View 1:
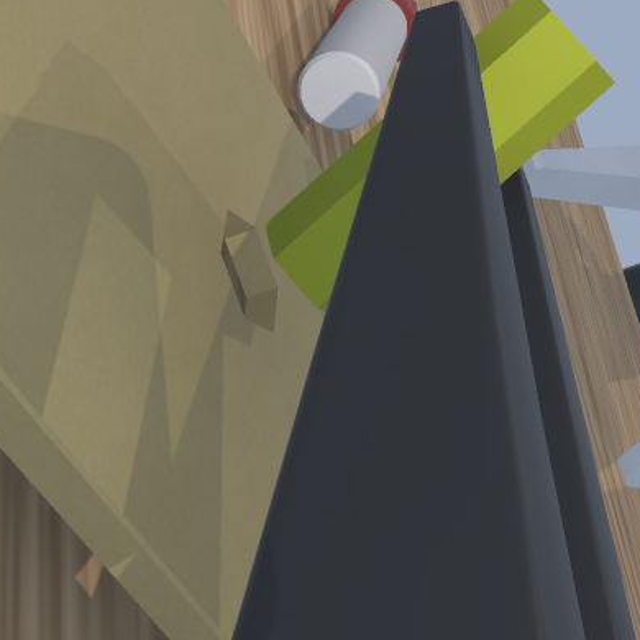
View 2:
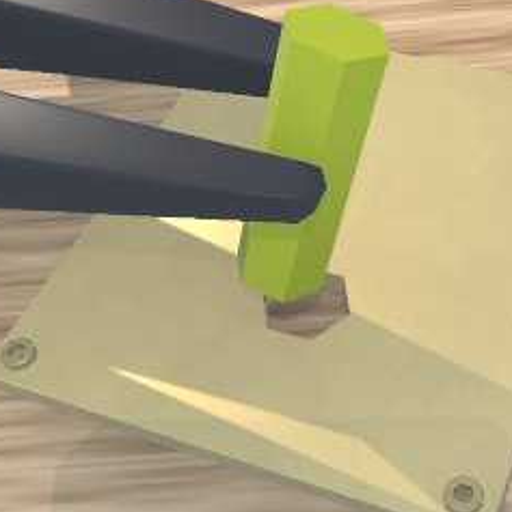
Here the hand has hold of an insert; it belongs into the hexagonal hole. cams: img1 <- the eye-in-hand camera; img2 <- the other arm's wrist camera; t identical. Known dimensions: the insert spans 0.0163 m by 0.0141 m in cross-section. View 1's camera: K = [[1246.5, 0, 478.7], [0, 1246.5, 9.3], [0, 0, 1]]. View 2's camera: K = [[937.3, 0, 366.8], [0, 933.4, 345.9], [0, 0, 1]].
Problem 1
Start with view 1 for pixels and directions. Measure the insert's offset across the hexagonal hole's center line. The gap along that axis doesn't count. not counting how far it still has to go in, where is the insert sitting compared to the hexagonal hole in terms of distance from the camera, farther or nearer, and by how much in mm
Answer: nearer, 3 mm
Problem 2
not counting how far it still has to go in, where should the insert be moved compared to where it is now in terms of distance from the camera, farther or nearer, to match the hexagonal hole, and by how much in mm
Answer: farther, 3 mm
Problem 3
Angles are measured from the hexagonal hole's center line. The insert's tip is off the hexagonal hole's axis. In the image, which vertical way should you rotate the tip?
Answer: Up
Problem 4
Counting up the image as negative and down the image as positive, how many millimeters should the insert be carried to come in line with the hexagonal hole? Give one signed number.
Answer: -3 mm
